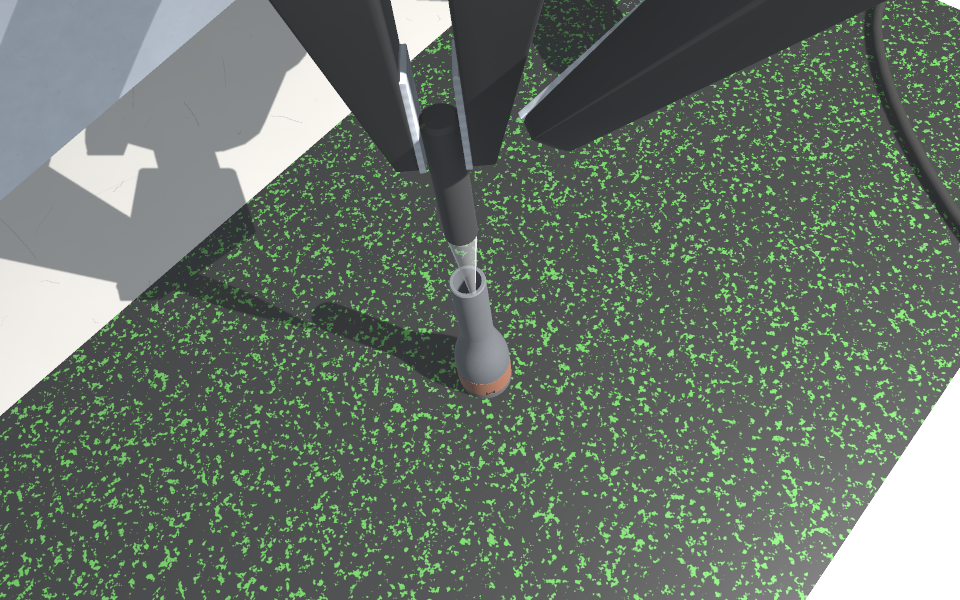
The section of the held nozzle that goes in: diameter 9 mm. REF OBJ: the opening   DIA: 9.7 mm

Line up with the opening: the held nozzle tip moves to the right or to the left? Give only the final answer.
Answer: left
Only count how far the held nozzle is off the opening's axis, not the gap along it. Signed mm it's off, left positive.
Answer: -1.0 mm
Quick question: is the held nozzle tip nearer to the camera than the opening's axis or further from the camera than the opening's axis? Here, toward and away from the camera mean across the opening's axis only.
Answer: nearer
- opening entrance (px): x=467, y=280
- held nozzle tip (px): x=472, y=292
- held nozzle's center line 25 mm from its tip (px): x=464, y=251
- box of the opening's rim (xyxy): [452, 268, 481, 293]
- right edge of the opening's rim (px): x=481, y=278
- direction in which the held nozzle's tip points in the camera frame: [0.08, 0.46, 0.88]
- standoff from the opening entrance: 7.6 mm
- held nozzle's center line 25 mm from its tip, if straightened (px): x=465, y=251
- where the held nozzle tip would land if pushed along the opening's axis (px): x=474, y=303
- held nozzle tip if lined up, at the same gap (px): x=465, y=269
